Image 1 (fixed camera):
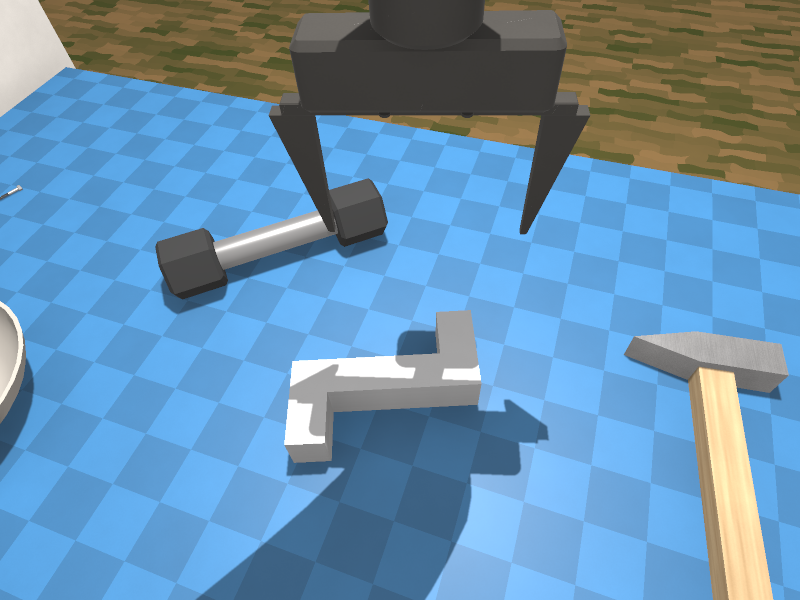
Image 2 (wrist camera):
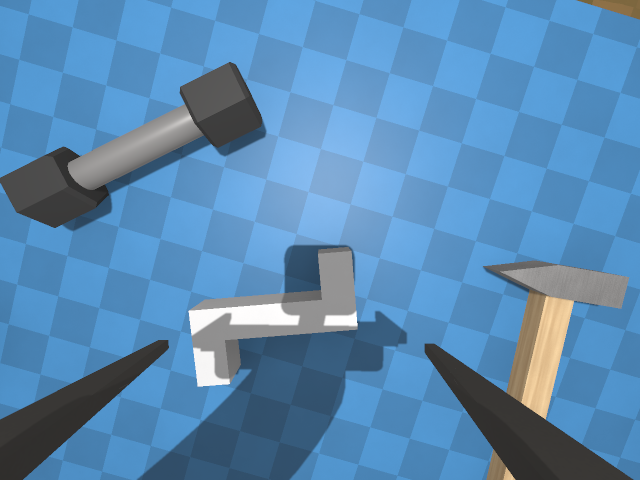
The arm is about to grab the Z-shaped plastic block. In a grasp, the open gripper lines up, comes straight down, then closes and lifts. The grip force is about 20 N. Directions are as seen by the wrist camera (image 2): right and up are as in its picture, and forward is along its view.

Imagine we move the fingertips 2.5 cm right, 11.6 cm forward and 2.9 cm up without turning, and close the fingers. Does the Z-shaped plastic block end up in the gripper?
Yes

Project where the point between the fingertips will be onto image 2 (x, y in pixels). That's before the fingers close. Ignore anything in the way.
[340, 255]

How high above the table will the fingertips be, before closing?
2.0 cm

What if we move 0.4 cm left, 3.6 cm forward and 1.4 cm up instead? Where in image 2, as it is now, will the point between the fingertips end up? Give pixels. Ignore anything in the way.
[294, 293]

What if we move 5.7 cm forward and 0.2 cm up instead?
[303, 306]

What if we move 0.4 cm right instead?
[305, 345]

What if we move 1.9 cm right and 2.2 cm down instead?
[345, 402]
